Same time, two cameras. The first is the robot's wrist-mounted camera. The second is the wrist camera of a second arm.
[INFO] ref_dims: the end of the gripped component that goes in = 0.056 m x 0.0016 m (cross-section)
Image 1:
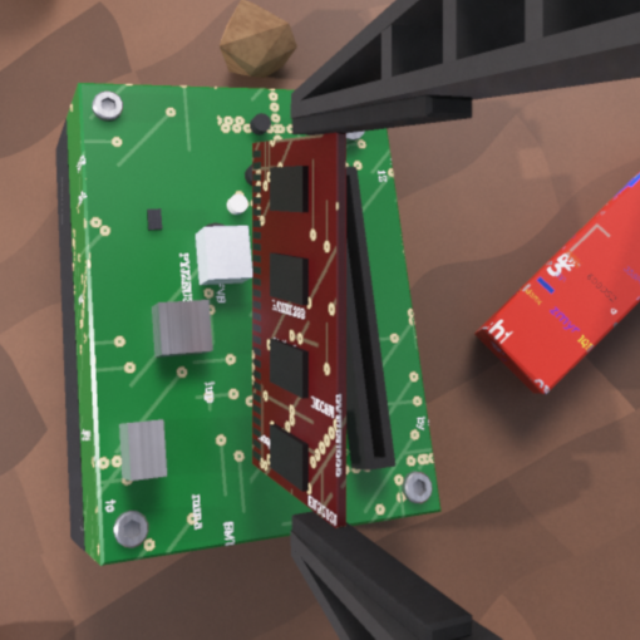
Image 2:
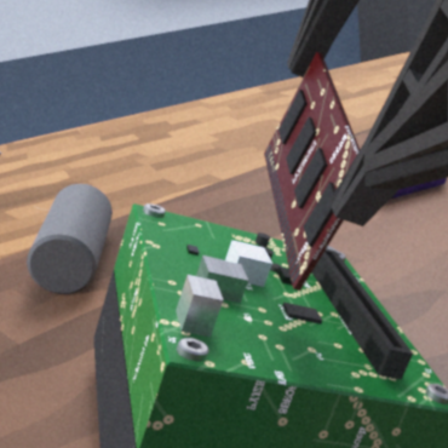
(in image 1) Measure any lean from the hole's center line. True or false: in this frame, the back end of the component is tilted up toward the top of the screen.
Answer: False
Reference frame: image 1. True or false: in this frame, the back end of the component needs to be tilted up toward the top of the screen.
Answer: True
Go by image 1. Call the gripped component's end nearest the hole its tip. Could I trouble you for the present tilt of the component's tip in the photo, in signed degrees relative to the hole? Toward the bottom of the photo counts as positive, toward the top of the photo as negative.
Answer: -16°
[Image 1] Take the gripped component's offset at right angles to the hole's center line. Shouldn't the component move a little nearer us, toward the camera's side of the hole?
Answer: No
